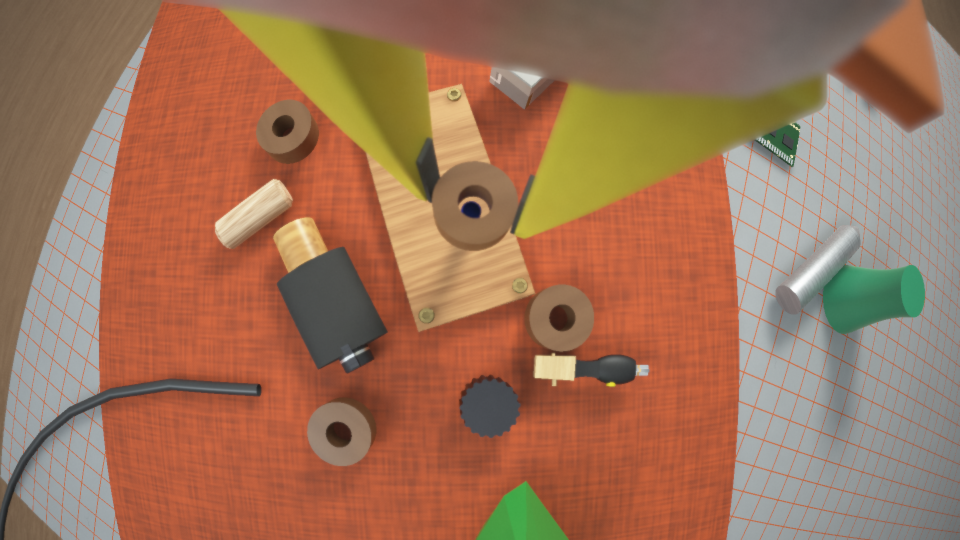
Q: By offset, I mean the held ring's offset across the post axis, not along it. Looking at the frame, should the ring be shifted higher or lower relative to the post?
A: Higher
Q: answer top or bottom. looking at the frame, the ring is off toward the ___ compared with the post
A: bottom
